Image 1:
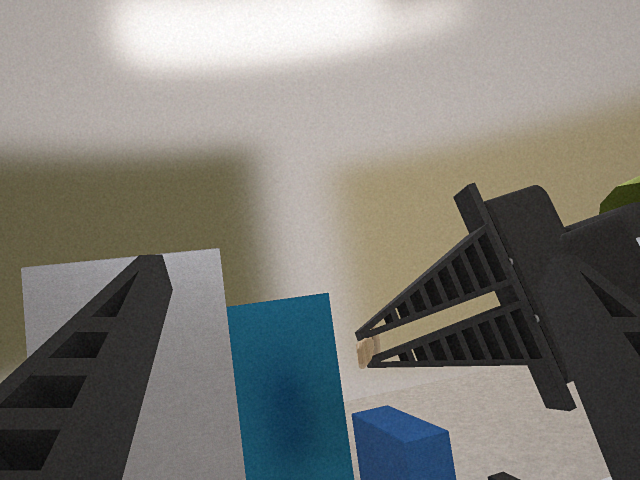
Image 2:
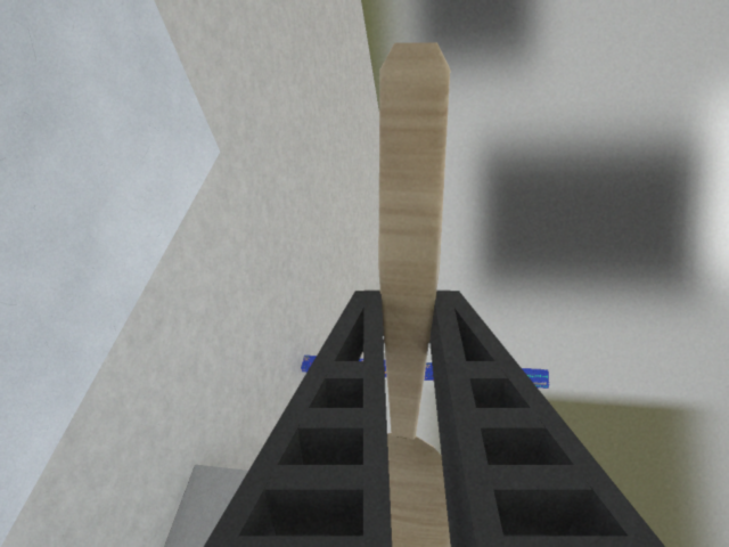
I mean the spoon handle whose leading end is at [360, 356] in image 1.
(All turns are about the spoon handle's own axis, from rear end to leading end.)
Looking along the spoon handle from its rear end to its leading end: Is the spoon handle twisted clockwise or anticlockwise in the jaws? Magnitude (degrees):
13 degrees anticlockwise
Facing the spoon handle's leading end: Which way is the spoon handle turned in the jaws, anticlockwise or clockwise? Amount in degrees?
13 degrees clockwise
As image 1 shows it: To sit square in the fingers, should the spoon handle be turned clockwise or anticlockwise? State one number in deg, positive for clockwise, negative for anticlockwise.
-13
